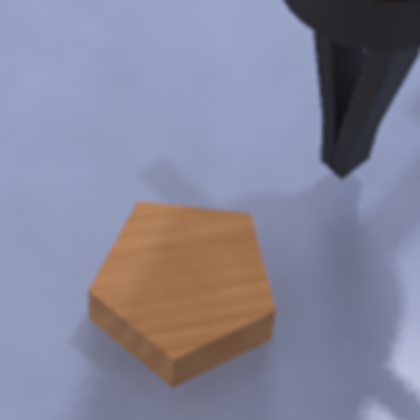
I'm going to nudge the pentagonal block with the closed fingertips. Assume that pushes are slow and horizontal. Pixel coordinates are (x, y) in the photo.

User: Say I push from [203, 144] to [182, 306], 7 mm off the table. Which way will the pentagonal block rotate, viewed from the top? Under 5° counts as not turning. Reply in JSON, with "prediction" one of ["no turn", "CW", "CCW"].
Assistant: {"prediction": "no turn"}
